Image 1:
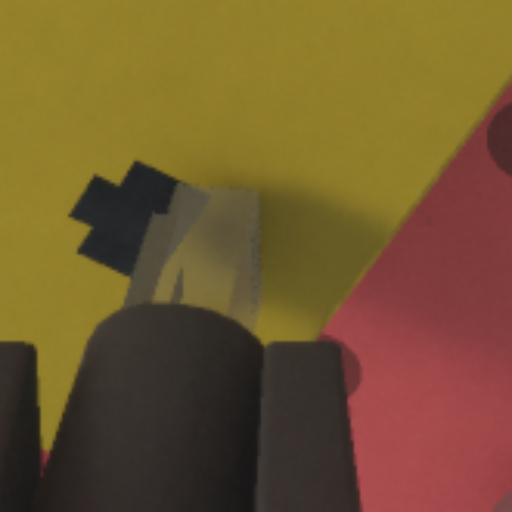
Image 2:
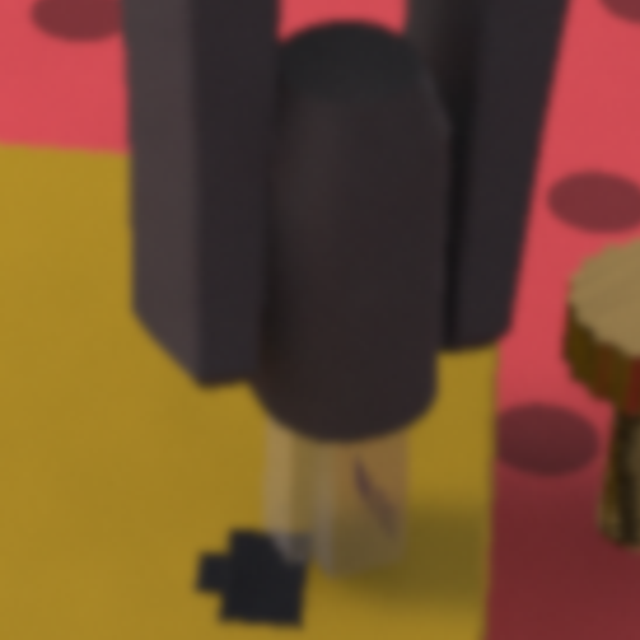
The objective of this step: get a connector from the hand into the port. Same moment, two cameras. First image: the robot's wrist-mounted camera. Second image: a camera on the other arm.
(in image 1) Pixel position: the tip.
(221, 240)
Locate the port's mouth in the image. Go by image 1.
(143, 224)
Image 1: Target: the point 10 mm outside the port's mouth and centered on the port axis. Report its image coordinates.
(119, 311)
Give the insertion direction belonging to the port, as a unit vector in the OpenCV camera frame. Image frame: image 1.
[0.11, -0.49, 0.86]
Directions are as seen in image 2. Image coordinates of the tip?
(338, 529)
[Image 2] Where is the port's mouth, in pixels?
(265, 577)
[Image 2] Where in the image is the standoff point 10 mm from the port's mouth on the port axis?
(270, 483)
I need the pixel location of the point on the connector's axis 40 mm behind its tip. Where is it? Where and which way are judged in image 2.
(347, 124)
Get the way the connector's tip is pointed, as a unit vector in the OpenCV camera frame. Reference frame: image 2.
[-0.01, 0.73, 0.69]
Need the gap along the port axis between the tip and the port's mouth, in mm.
2.3 mm
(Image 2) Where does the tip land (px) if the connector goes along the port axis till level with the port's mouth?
(336, 550)
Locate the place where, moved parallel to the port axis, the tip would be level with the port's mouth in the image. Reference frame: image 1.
(225, 221)
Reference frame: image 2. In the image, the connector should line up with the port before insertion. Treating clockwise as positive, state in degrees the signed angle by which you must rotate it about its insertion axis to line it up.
+29°
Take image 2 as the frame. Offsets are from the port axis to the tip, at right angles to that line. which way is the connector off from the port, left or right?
right
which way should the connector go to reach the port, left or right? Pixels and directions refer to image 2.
left
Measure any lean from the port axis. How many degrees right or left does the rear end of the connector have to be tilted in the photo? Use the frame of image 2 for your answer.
2° right.
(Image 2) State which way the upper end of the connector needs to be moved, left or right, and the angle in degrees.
Right, 2 degrees
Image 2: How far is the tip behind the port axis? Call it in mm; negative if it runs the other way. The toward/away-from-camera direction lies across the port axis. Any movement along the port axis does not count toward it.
4.0
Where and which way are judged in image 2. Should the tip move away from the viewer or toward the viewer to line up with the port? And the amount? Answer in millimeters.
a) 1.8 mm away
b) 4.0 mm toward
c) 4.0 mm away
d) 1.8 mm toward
b
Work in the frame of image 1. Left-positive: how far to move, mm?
6.5 mm
